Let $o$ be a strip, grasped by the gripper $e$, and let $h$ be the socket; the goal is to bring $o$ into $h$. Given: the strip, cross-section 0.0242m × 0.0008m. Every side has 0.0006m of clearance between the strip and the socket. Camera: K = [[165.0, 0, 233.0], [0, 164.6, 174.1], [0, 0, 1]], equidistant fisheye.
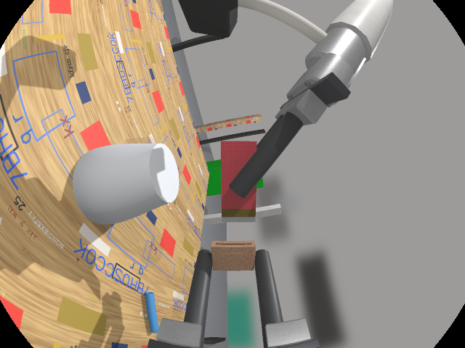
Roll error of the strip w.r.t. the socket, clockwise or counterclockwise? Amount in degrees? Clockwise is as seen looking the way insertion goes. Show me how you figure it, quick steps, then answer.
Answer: Across its leading end, its midline runs from (222, 221) to (254, 221)
Matched to the socket, that would run from (222, 221) to (254, 221)
So it's rolled about 0°
Final answer: 0 deg
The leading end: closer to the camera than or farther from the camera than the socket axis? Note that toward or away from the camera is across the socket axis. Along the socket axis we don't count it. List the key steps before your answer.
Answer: Leading end at (238, 222), socket at (233, 243)
Gap along the axis ≈ 14.5 mm
Pushed straight in, it lands at (238, 238)
Its miss has a component of 5.2 px farther from the camera
Scale that way ≈ 0.71 px/mm
Offset = 5.2 / 0.71 = 7.3 mm
Final answer: farther
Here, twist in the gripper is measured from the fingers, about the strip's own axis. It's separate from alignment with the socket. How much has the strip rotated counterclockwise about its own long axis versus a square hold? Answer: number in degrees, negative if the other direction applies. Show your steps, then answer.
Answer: Across its leading end, its midline runs from (222, 221) to (254, 221)
Square in the fingers, that would run from (222, 221) to (254, 221)
So it's rolled about 0°
Final answer: 0
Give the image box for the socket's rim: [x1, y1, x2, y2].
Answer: [215, 242, 251, 244]
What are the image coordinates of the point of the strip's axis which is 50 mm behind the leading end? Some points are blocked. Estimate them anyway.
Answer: (239, 152)
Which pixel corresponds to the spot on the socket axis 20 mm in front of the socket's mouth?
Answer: (233, 219)
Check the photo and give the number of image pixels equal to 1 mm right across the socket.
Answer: 1.4
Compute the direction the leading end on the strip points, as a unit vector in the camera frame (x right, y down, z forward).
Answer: [0.00, 0.99, 0.12]
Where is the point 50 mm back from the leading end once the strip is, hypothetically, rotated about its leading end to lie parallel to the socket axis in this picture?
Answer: (239, 152)
